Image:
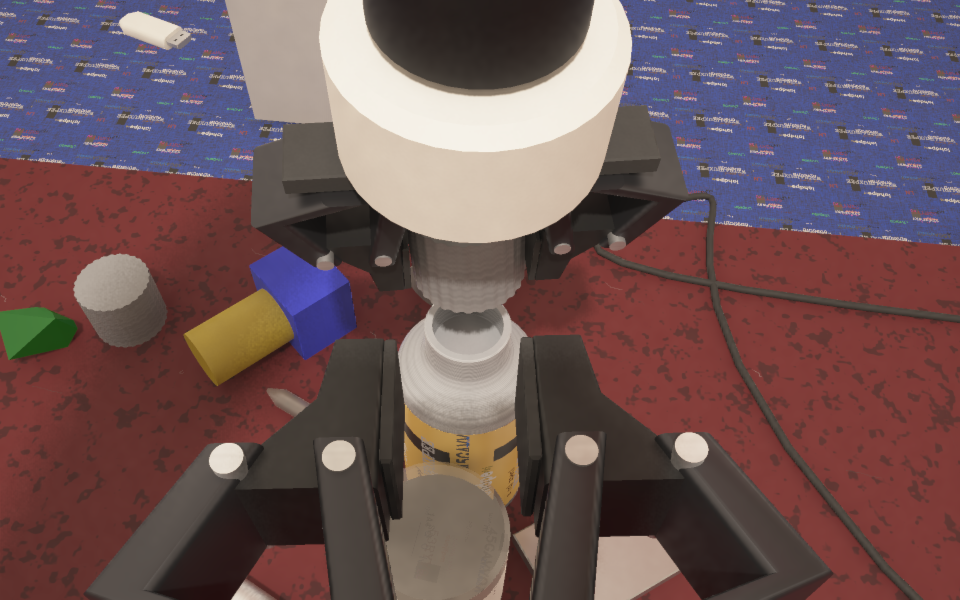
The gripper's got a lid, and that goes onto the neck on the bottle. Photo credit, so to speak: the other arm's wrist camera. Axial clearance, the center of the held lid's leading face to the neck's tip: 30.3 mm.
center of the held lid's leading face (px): [469, 268]
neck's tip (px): [468, 324]
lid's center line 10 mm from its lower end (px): [467, 246]
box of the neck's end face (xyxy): [426, 290, 509, 360]
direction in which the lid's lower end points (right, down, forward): [0.03, 0.60, 0.80]
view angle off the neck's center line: 35°
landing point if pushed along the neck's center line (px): [467, 324]
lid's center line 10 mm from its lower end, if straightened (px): [469, 246]
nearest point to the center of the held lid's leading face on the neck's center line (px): [469, 267]
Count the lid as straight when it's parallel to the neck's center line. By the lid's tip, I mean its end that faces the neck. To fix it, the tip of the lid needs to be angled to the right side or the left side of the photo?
It needs to be angled to the left side.
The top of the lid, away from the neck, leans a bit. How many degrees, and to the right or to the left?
3° to the left
